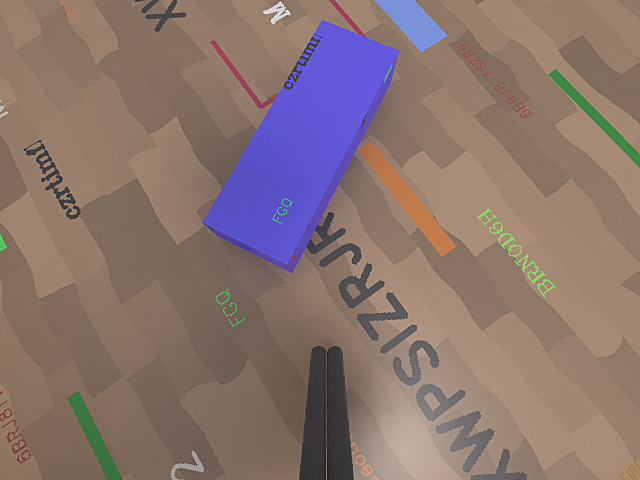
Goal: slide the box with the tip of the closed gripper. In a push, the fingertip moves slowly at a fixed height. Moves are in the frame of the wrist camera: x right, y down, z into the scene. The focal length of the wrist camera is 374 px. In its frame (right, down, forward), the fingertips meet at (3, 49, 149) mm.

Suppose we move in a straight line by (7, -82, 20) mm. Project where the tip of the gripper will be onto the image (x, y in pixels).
(340, 165)

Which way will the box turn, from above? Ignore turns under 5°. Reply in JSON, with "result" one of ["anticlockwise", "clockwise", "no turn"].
{"result": "no turn"}

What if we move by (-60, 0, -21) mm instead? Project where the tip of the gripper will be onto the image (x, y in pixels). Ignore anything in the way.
(150, 382)

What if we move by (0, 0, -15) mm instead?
(327, 376)
